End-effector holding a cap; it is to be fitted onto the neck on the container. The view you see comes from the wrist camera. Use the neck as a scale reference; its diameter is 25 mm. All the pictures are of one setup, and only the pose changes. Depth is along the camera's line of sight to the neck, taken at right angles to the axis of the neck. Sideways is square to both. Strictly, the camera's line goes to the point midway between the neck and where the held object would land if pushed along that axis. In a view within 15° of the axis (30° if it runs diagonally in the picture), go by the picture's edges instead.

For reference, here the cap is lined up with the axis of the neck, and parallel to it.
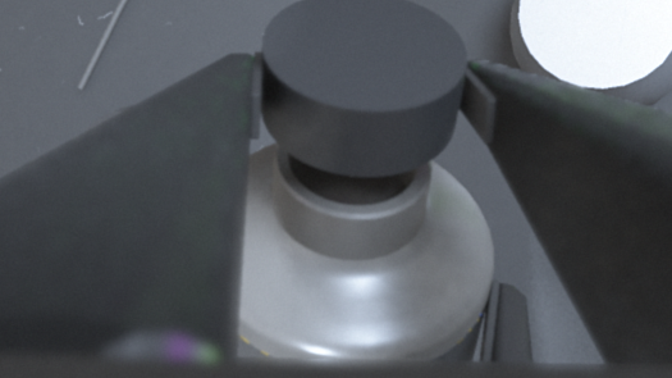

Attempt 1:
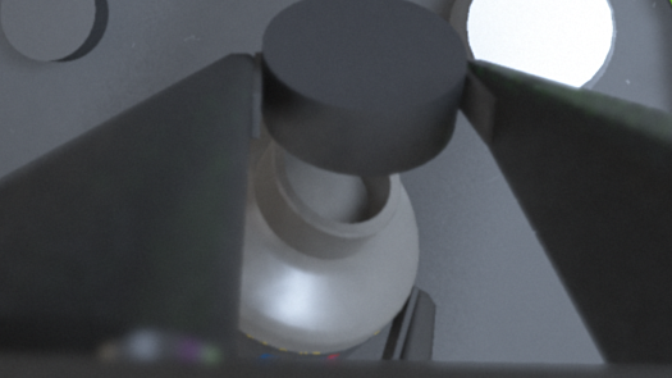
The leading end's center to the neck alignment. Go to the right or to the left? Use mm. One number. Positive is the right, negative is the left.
4

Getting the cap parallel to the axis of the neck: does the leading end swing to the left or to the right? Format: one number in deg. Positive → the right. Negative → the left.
-24

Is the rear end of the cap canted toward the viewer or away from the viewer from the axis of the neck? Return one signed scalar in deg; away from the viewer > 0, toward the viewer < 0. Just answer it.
2
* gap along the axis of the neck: 23 mm

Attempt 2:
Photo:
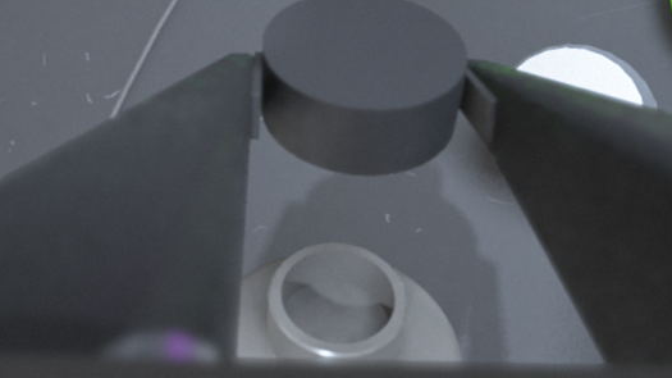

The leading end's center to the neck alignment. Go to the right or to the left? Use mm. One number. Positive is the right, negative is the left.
0

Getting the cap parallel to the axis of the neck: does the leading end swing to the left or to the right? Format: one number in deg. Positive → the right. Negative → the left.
0

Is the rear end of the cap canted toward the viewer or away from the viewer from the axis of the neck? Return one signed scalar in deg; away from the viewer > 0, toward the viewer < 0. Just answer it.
0
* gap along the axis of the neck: 43 mm

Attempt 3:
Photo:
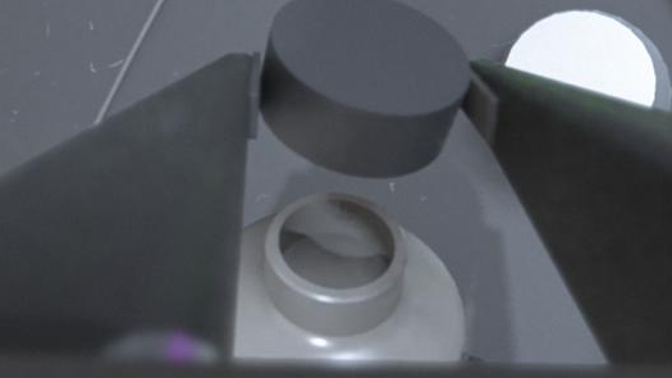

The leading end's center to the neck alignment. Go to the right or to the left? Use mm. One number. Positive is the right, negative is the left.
0

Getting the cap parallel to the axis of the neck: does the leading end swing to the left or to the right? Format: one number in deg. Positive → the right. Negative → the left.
9
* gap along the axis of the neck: 32 mm

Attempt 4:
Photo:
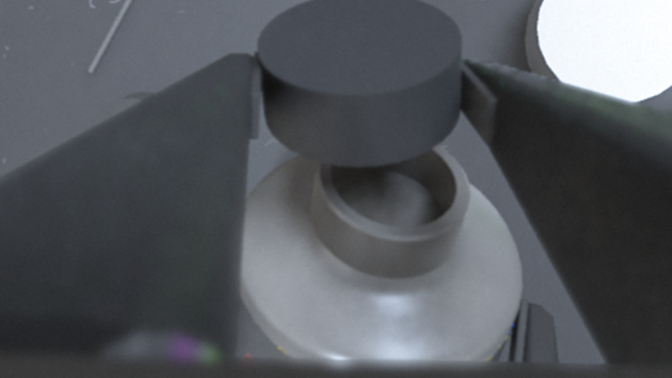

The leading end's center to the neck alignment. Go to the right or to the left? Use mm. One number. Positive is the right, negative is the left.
7

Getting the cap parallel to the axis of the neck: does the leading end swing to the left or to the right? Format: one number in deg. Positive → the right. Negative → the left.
-11

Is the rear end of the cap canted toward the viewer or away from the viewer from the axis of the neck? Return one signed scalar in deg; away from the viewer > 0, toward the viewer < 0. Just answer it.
5
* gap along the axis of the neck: 15 mm

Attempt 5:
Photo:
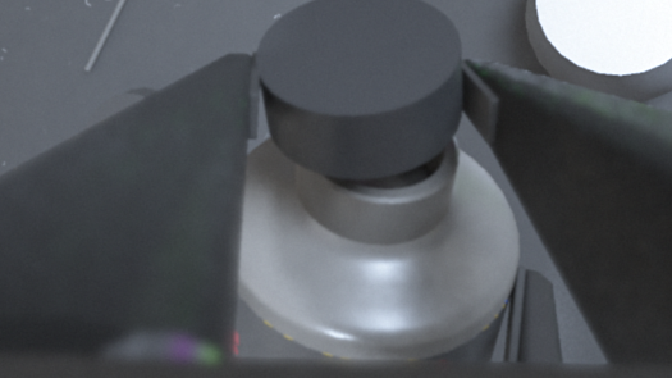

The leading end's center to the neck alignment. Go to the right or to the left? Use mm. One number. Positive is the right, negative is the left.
3

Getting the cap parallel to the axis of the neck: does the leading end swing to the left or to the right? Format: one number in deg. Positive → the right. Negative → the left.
-10

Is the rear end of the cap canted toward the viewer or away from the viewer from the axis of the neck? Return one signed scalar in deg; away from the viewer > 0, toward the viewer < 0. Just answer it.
-2
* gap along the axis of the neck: 6 mm

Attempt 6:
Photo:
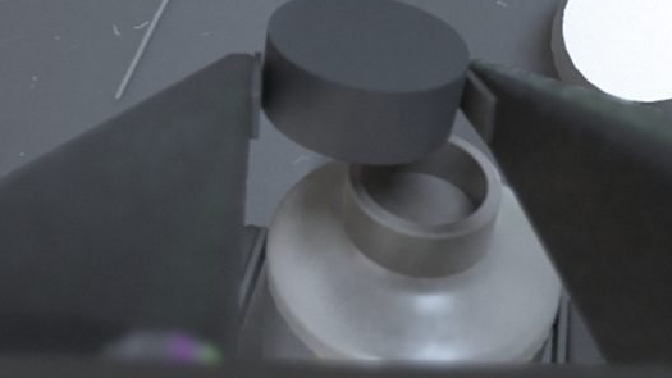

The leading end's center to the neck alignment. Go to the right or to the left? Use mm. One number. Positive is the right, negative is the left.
12

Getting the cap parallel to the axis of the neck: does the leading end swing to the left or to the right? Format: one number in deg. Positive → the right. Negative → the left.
4

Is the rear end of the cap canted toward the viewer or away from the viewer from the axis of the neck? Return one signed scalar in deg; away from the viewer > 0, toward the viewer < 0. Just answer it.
7
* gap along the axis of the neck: 14 mm

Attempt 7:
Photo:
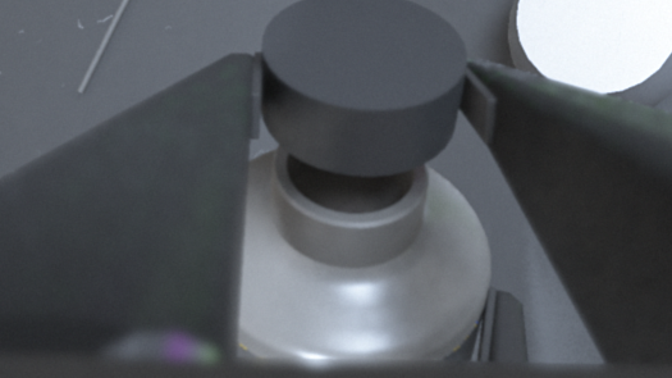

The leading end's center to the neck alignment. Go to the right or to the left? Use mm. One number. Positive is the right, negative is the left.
0

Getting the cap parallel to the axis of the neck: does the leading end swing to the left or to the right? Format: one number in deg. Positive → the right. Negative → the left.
0

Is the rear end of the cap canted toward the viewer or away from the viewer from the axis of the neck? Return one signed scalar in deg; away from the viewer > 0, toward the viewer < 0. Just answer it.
0
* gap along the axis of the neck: 12 mm
